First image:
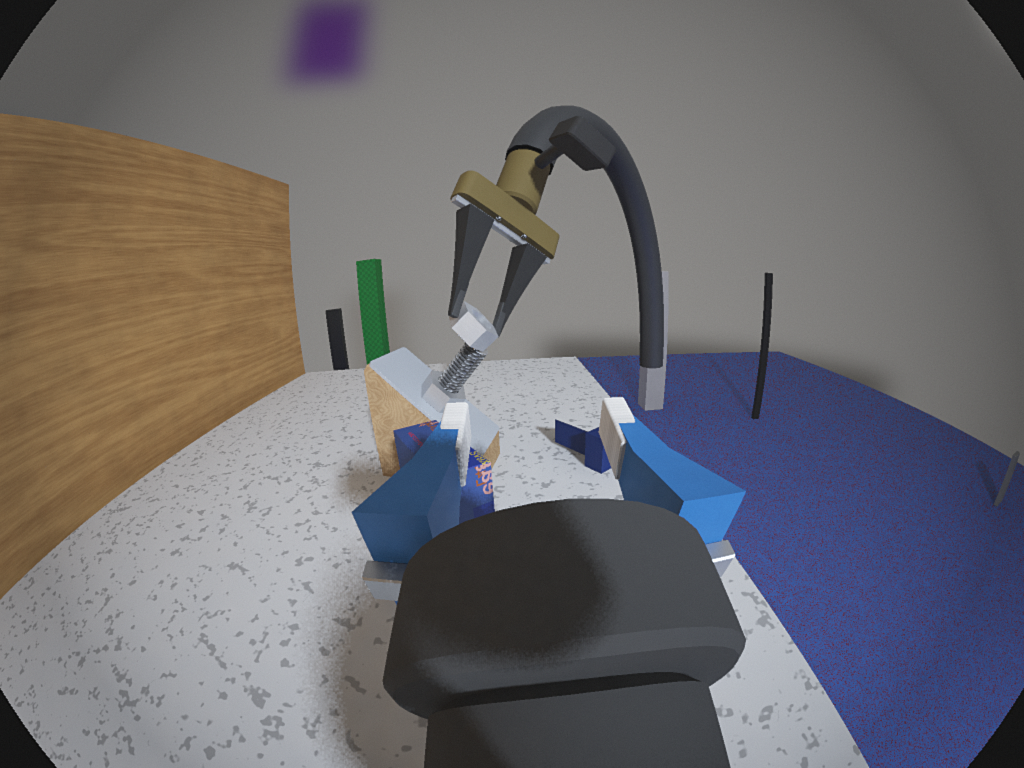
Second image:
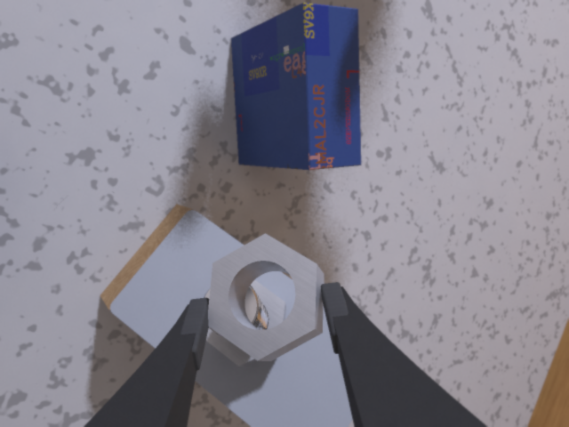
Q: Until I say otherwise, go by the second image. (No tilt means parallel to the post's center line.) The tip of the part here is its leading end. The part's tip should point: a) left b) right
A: a
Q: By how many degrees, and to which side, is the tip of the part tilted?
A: 9.6° to the right
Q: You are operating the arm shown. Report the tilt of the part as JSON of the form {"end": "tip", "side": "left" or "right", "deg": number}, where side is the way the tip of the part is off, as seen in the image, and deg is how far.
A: {"end": "tip", "side": "right", "deg": 9.6}
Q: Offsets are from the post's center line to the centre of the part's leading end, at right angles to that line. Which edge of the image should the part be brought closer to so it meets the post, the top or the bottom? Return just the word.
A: bottom
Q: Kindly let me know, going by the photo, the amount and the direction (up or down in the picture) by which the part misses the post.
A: Up, 1 mm
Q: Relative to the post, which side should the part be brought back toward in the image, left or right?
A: Left
